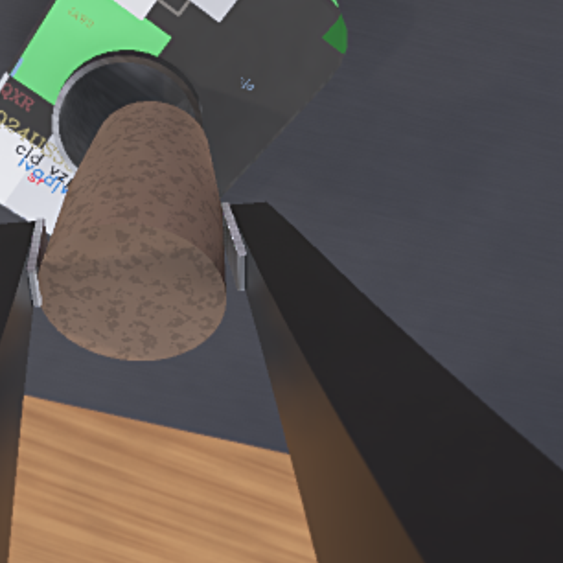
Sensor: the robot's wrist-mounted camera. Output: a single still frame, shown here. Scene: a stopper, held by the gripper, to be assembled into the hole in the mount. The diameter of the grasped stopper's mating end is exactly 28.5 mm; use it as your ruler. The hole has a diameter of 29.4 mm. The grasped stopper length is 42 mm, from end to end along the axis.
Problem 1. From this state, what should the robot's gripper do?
Swing the stopper's tail end 6 degrees toward the camera, pivoting on its leading end. Shift the stopper 5.9 mm left and 1.5 mm away from the camera. Then guide it straight in.
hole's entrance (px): (126, 129)
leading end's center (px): (151, 152)
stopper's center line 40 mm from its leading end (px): (131, 290)
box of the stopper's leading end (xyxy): [95, 101, 208, 198]
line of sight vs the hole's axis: 26 degrees
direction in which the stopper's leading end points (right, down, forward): [0.12, -0.67, 0.73]
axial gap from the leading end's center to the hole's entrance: 10.4 mm
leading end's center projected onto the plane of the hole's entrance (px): (155, 129)
